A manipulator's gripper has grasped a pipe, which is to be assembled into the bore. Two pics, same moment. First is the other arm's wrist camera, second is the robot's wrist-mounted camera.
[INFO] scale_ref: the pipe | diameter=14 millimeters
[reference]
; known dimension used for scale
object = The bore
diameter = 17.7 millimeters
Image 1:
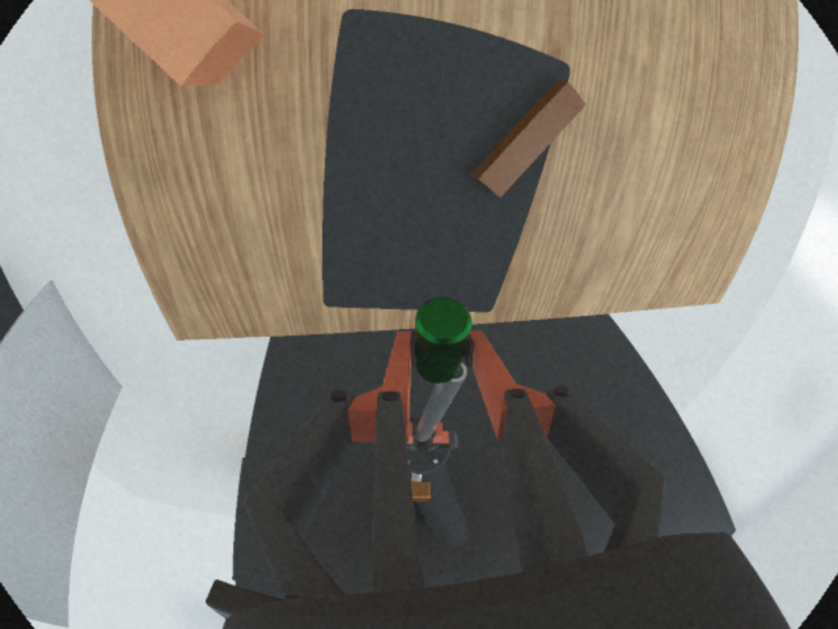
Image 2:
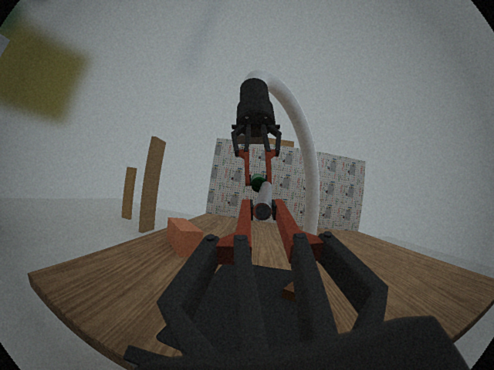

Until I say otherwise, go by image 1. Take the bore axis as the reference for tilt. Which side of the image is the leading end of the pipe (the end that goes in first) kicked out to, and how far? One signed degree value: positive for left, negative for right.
-6°
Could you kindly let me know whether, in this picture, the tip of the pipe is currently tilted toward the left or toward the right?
The tip is tilted toward the right.
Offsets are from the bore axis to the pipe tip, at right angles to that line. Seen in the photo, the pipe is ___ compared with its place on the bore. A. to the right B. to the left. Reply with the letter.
A
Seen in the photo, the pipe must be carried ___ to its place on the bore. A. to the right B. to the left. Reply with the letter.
B
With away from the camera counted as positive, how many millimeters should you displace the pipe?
-2.4 mm
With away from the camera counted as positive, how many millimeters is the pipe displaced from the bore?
2.4 mm
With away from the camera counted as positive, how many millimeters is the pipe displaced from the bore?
2.4 mm
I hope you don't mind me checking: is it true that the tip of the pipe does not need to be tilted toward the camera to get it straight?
No
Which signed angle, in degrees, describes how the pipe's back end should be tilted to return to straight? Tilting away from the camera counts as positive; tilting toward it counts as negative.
+5°
